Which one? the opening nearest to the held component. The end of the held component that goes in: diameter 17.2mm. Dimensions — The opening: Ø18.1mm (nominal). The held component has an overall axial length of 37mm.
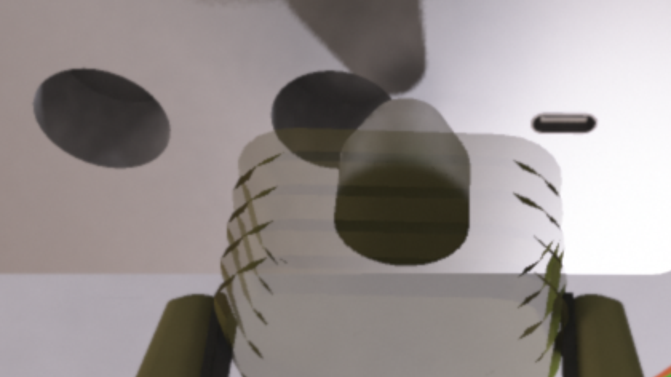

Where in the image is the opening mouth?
[336, 122]
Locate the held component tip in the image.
[408, 125]
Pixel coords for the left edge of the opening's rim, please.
[271, 117]
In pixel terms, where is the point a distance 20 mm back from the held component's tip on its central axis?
[400, 241]
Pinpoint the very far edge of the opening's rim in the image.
[335, 168]
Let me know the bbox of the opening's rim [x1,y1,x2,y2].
[271, 70, 400, 168]
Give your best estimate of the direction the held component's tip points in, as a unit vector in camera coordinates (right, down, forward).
[0.00, -0.85, 0.52]
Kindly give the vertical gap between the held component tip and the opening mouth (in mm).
4
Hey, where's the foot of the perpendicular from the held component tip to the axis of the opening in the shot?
[334, 142]
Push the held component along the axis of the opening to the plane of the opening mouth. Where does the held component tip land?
[408, 105]
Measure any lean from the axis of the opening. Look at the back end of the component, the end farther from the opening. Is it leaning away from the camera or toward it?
Away
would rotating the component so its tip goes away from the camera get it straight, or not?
yes
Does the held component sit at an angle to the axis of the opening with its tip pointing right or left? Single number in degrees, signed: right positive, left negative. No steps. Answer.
2
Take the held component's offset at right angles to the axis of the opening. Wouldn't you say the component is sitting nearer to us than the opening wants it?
Yes
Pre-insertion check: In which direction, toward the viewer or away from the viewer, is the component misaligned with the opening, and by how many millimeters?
Toward the viewer, 4 mm
